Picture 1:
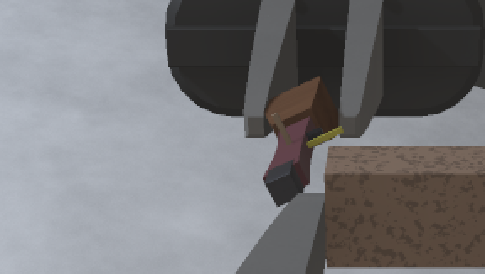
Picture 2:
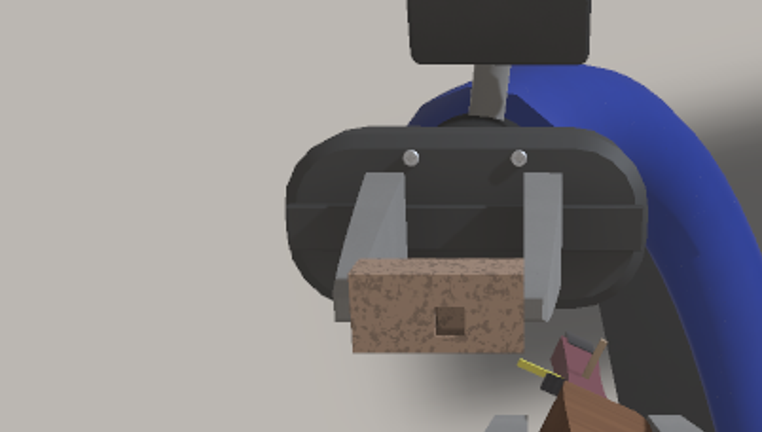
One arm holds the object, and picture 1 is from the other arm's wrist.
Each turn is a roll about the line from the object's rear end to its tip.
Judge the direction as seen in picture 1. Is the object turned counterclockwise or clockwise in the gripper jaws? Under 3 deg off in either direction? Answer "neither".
counterclockwise
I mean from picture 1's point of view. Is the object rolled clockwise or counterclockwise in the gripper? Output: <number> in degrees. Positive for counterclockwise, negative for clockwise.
25
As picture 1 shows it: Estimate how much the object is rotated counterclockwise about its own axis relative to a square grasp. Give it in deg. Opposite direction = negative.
25
